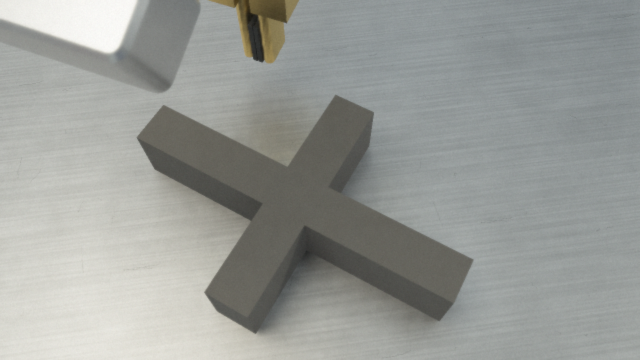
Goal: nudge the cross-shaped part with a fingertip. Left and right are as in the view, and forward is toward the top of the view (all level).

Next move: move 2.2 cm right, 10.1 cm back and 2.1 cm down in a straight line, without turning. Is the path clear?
No.
